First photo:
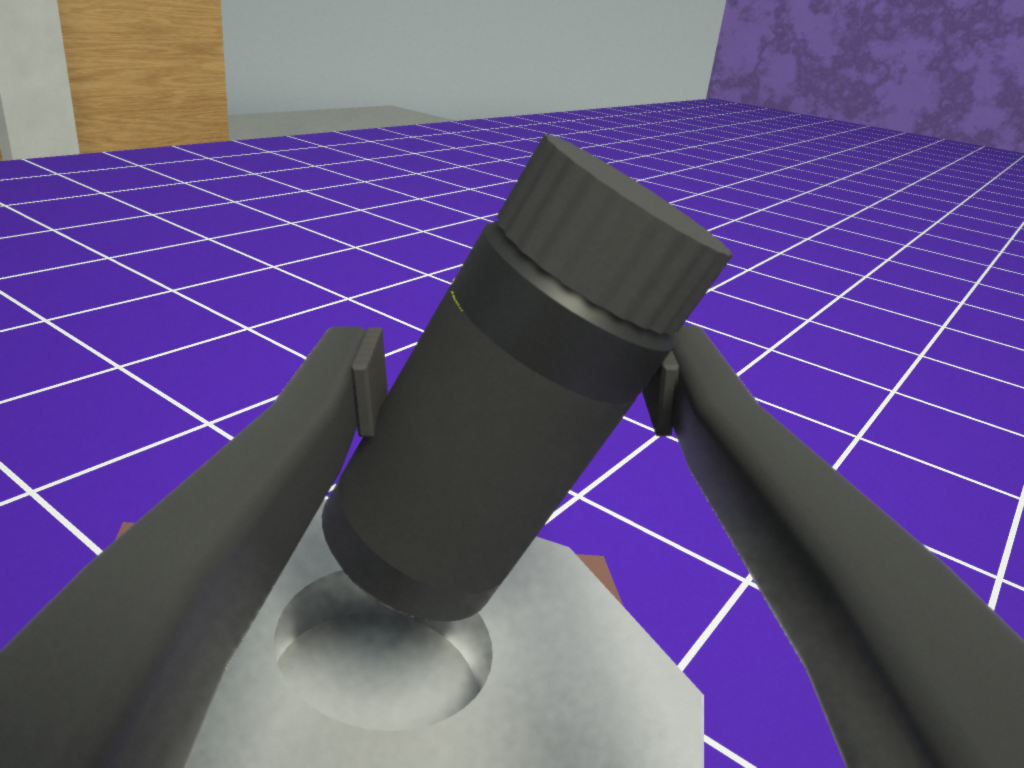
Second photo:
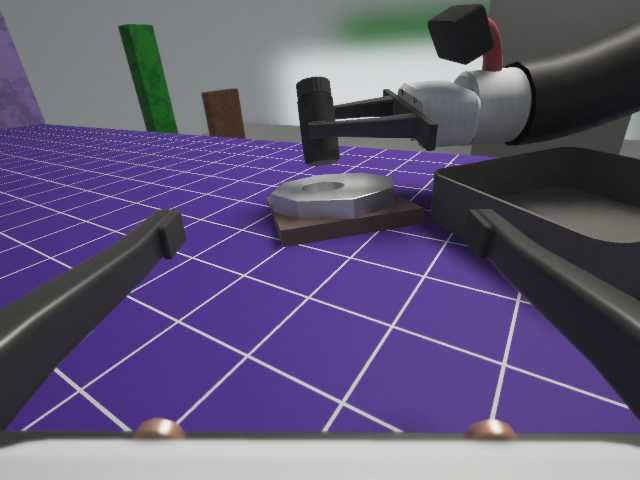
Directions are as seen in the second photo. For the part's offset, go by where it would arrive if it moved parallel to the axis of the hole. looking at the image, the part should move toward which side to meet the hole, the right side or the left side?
the left side
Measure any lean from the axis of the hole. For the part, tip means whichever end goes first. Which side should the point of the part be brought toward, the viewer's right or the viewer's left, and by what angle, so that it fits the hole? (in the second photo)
The viewer's left, 2°
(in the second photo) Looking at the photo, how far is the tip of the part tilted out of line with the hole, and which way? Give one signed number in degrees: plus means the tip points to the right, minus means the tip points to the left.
2°
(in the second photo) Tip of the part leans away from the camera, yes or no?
No
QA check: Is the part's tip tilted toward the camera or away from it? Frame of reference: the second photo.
The tip is tilted 18° toward the camera.
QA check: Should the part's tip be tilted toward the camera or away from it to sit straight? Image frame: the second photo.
The tip should be tilted 18° away from the camera.
